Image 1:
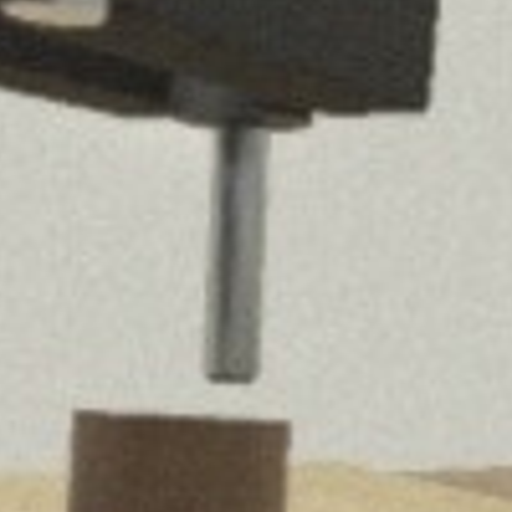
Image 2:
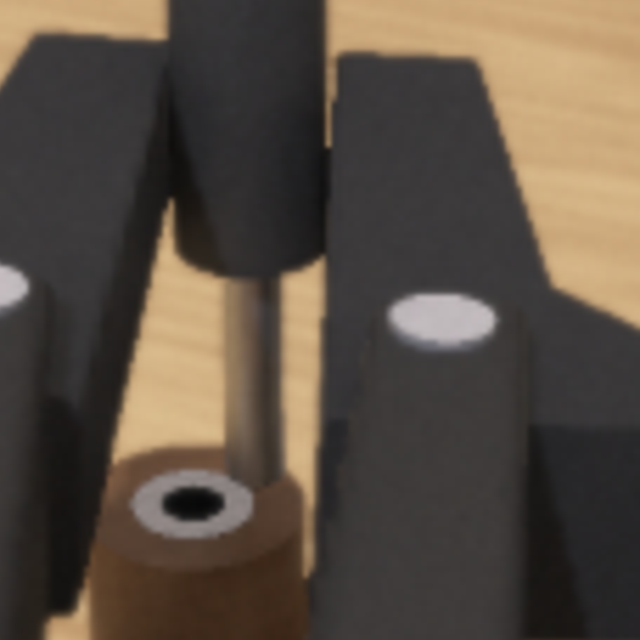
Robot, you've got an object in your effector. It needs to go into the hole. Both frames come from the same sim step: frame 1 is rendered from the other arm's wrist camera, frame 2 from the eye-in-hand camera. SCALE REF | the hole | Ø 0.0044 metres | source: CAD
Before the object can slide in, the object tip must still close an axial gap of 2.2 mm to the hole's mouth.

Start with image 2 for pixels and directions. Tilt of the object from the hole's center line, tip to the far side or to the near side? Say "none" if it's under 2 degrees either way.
none

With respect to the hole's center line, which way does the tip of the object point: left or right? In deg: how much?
0 degrees

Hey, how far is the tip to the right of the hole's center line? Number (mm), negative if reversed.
4

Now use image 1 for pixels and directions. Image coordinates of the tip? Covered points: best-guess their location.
(230, 384)

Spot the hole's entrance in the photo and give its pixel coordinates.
(181, 415)

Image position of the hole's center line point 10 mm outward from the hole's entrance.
(188, 271)

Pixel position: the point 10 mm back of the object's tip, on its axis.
(236, 237)

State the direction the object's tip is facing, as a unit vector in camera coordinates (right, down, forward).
[-0.05, 0.99, -0.14]

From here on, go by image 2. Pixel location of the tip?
(256, 477)

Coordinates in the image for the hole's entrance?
(193, 503)

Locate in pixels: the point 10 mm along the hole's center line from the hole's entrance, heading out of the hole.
(188, 379)

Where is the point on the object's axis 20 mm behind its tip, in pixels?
(250, 215)

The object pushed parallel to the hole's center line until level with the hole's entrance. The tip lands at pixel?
(256, 504)

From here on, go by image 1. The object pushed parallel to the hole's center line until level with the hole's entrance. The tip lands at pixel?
(228, 417)
